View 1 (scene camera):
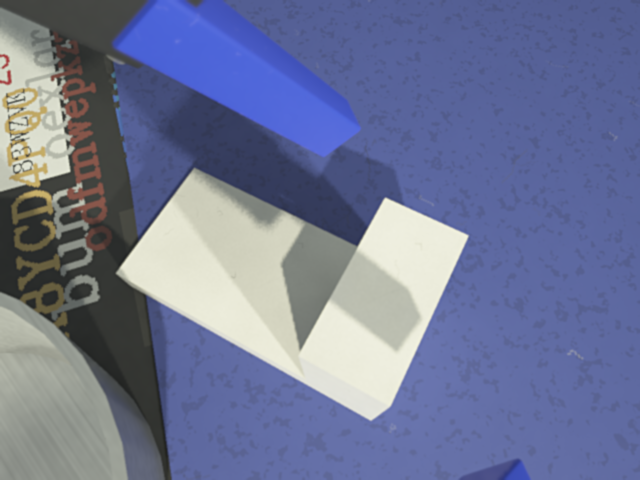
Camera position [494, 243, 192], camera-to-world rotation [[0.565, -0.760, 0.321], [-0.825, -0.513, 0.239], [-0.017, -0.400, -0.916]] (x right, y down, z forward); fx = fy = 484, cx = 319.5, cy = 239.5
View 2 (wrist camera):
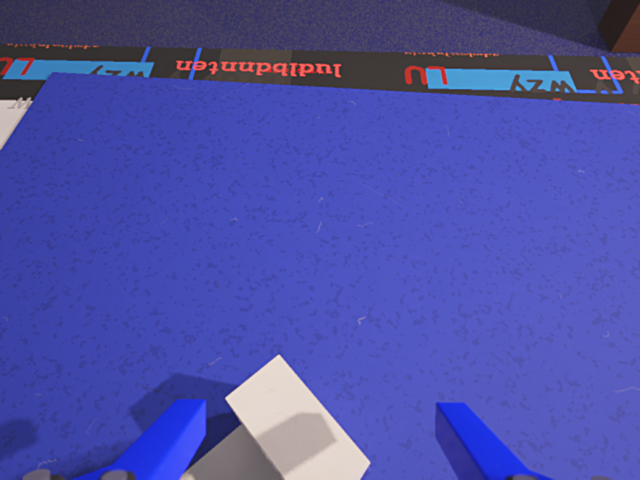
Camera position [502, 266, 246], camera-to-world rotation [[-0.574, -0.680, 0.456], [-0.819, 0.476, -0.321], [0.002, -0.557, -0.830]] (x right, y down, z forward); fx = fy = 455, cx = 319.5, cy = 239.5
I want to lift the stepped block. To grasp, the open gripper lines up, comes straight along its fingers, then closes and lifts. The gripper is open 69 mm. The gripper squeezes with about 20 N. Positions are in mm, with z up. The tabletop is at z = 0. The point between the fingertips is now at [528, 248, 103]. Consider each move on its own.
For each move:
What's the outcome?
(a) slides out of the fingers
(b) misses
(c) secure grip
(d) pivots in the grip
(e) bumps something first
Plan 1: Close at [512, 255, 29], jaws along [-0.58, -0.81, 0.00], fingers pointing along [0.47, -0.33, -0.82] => a
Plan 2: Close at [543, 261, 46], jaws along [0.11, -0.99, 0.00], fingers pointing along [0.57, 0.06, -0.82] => c
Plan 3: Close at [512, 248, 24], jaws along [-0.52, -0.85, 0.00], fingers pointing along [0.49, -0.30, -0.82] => a
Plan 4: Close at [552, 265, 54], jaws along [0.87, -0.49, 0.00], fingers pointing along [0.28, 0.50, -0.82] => a
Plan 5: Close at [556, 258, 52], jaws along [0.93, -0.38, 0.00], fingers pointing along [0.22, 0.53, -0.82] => e
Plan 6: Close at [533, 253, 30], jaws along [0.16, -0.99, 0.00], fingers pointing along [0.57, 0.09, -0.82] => c
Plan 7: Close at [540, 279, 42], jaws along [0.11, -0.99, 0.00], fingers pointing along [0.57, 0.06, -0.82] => e
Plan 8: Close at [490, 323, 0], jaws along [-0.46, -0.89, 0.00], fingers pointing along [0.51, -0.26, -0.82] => e
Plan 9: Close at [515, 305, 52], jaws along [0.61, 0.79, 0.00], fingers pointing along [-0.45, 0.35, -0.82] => b
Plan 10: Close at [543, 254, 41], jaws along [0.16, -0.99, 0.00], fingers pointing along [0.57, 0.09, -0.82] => c
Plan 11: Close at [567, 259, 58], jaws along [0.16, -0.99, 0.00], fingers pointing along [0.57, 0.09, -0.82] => c
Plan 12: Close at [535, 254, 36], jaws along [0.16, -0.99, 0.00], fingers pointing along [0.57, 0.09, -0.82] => c
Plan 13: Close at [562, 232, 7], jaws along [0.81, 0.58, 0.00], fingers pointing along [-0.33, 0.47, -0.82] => b
